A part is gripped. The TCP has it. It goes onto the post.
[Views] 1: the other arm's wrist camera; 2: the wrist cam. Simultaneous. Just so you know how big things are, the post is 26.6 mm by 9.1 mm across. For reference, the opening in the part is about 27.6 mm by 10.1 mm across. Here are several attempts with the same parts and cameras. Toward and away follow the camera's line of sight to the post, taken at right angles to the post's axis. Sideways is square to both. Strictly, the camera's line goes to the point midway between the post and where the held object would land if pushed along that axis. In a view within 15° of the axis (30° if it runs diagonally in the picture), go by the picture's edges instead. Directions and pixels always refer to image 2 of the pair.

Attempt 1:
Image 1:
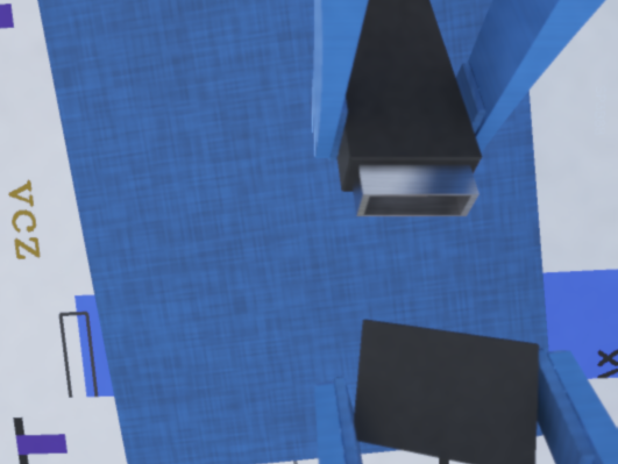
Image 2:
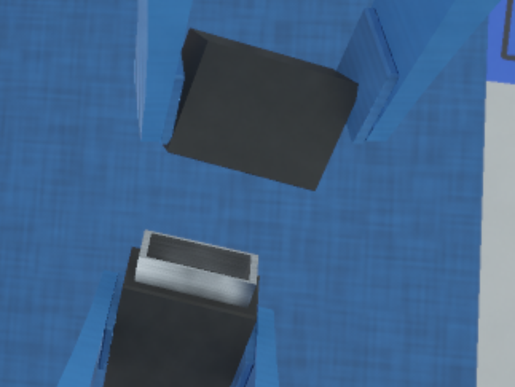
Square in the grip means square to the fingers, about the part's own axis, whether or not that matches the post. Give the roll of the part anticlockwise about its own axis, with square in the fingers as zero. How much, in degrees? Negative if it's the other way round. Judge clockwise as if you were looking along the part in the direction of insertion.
+4
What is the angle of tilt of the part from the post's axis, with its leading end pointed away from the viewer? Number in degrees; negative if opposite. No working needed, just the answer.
-26
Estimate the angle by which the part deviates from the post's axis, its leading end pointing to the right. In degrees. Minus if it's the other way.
-6
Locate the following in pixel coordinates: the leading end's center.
[231, 160]

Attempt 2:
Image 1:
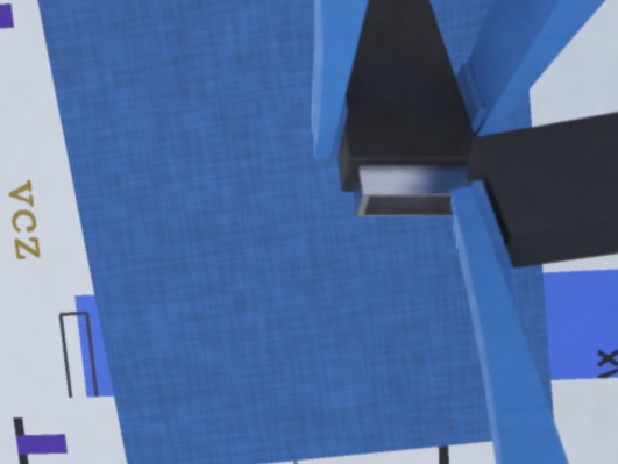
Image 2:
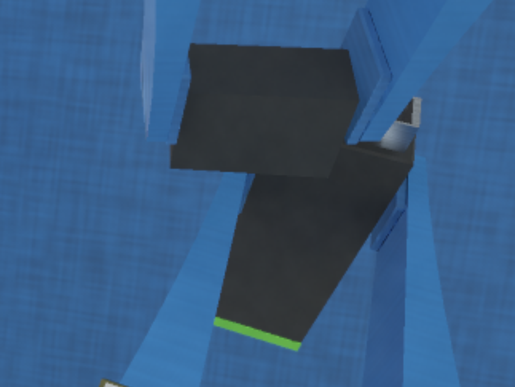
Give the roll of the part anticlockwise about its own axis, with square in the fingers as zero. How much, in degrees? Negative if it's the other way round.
-6
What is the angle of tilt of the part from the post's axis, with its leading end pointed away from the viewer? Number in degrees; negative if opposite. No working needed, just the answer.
-1
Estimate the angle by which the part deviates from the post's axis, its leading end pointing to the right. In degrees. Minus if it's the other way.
+3
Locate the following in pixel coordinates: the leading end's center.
[245, 148]

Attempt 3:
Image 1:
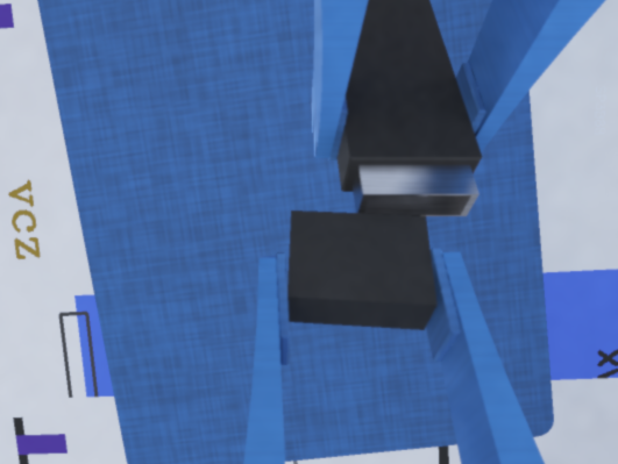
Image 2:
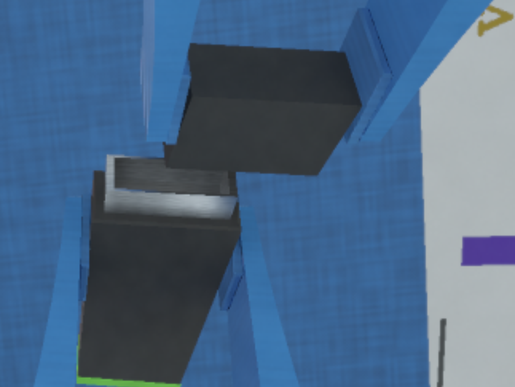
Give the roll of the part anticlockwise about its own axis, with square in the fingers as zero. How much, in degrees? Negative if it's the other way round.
0
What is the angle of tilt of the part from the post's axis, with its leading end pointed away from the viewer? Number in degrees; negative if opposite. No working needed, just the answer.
-2
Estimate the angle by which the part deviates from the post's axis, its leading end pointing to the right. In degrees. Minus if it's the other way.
-5
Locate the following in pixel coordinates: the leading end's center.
[236, 146]

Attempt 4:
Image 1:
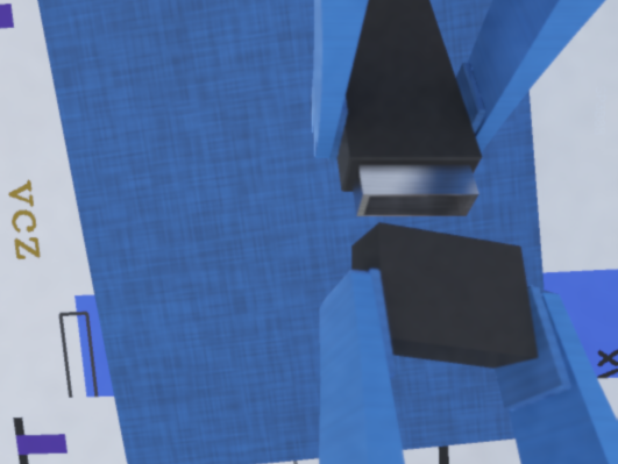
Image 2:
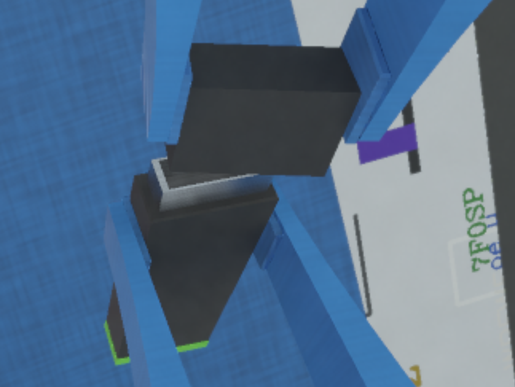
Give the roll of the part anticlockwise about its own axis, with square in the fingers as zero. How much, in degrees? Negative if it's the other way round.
0
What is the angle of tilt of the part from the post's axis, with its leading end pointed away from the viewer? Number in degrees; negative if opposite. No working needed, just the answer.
-11
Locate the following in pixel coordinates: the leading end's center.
[240, 151]
